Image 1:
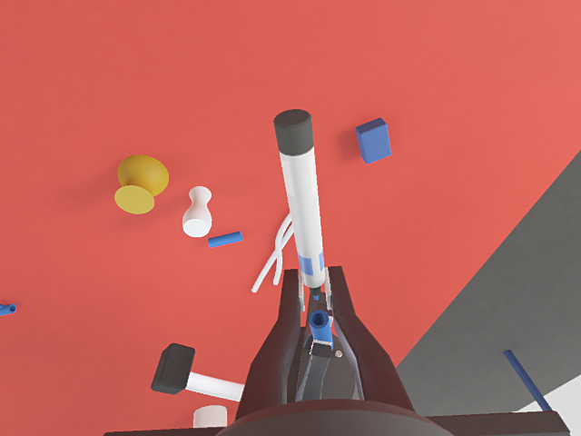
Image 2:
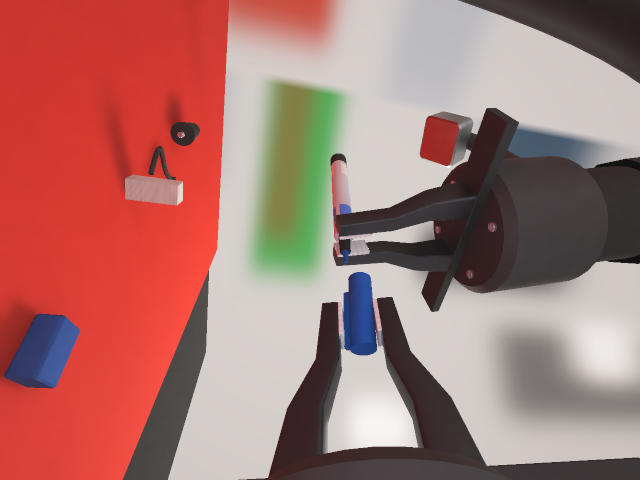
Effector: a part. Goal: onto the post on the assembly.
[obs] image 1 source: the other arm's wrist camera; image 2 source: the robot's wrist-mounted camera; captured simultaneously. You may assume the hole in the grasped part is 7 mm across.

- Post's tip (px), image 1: (316, 298)
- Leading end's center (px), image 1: (318, 319)
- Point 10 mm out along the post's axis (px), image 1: (317, 308)
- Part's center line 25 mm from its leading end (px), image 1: (322, 337)
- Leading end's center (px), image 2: (359, 278)
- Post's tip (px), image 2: (346, 262)
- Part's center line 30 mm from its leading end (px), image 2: (362, 335)
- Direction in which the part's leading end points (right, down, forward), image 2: [0.02, -0.70, 0.72]
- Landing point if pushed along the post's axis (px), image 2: (357, 262)
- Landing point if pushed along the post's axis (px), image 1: (317, 308)
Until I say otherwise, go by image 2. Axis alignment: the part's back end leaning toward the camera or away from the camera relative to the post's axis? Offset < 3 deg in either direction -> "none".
none
